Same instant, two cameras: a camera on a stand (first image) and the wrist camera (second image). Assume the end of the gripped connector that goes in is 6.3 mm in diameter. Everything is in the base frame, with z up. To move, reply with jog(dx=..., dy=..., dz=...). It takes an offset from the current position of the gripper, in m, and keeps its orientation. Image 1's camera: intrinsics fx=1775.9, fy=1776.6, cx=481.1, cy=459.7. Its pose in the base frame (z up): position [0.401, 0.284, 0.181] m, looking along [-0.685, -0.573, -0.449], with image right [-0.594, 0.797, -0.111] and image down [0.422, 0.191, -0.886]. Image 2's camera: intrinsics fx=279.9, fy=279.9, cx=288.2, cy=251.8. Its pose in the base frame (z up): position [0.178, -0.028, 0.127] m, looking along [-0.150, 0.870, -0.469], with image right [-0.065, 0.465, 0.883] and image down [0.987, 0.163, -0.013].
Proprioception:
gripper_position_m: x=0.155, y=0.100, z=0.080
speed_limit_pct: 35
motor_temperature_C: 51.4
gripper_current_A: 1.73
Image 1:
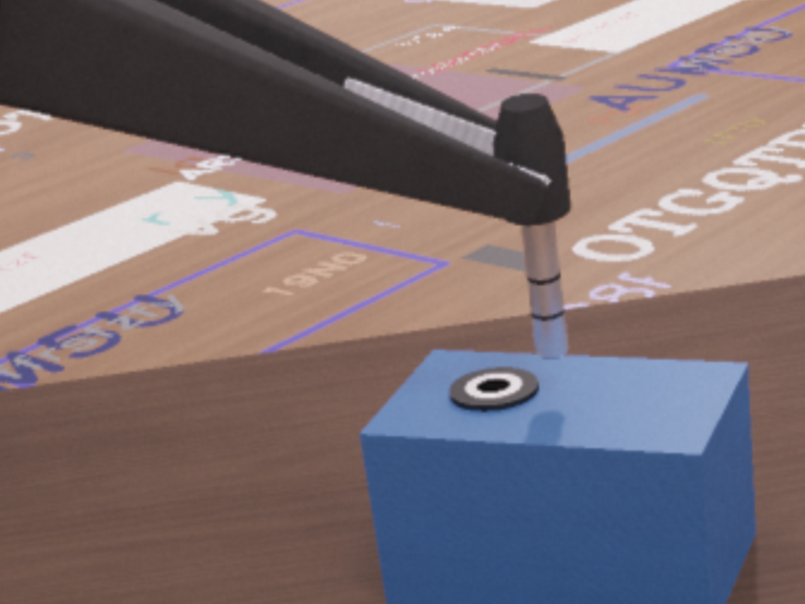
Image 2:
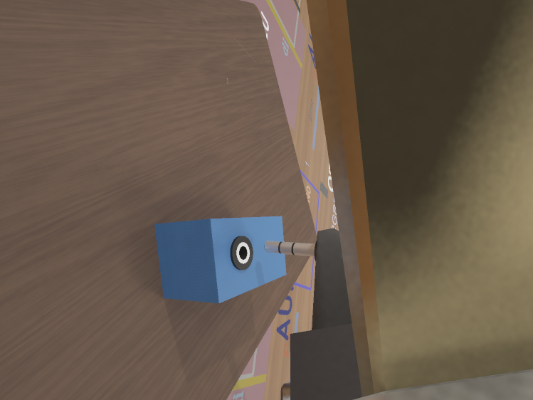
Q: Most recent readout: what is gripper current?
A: 1.73 A
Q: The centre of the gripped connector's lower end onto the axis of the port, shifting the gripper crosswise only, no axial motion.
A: jog(dx=0.005, dy=-0.011, dz=0.000)
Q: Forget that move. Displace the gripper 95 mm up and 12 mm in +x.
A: jog(dx=0.012, dy=0.000, dz=0.095)
